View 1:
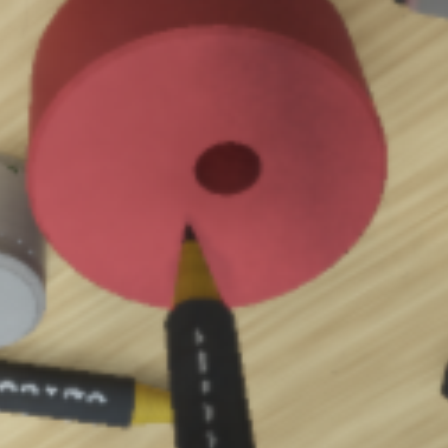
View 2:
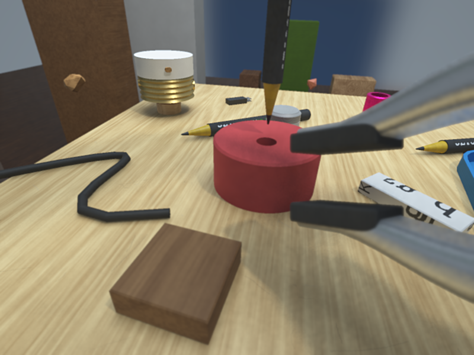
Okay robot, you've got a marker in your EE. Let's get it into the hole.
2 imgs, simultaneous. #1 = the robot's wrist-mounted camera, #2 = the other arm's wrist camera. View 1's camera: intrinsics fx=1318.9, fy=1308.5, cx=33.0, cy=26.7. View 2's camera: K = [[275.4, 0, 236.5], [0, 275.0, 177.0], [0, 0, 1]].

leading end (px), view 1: x=187, y=225
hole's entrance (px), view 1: x=227, y=168
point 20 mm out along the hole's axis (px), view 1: x=239, y=237
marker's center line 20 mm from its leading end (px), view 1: x=196, y=299
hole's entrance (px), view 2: x=266, y=141
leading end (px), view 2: x=268, y=124
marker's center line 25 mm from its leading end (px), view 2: x=271, y=83
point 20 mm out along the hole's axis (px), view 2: x=269, y=109
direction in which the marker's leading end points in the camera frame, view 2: [-0.03, 0.85, 0.52]
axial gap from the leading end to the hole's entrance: 7.1 mm
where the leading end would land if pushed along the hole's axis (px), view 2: x=267, y=134
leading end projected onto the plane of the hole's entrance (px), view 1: x=184, y=201
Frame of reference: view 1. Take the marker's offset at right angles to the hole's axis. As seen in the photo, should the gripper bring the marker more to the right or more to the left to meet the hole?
It should bring it more to the right.
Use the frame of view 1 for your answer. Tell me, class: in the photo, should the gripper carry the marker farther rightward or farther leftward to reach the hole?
It should carry it farther rightward.
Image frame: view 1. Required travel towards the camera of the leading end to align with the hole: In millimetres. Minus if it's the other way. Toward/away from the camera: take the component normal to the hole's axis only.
6.5
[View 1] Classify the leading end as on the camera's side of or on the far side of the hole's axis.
far side
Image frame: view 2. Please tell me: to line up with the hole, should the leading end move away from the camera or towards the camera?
towards
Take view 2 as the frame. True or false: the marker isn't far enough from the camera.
False
